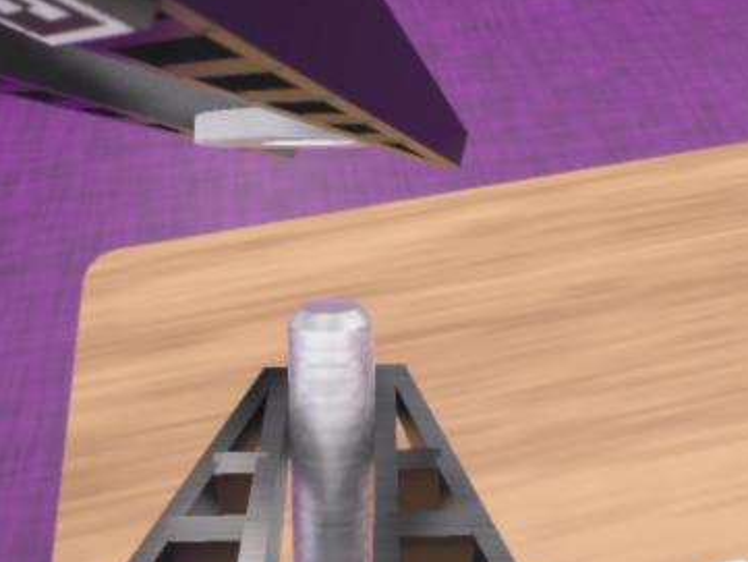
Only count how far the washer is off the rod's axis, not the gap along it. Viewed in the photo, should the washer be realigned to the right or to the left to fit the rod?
Right
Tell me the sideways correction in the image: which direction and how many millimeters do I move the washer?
Right, 2.8 mm
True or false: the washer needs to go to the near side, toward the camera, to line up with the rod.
True
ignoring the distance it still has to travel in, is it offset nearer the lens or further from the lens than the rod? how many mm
further from the lens, 3.5 mm
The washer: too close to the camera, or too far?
Too far
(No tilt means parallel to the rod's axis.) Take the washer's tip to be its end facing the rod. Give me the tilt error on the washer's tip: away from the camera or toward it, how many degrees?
Toward the camera, 6°
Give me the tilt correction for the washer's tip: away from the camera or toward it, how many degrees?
Away from the camera, 6°
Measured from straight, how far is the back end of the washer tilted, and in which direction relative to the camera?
6°, away from the camera
